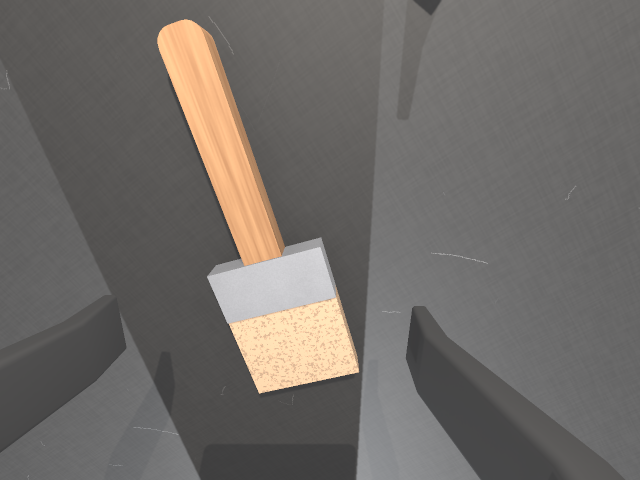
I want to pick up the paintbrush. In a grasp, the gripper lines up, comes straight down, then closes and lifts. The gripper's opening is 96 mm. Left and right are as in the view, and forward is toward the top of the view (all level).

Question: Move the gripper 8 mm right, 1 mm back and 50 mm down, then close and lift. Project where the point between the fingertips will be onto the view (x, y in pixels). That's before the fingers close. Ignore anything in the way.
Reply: (300, 270)

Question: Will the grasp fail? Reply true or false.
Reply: false

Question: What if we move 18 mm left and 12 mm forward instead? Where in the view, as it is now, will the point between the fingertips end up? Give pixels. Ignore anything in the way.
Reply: (205, 295)

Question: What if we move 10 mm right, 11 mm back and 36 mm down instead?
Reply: (302, 303)

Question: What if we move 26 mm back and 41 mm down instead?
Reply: (283, 325)

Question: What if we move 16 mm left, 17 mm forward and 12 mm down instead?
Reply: (223, 267)

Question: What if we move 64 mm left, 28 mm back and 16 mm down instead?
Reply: (119, 362)

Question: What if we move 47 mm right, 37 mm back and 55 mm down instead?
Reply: (376, 329)
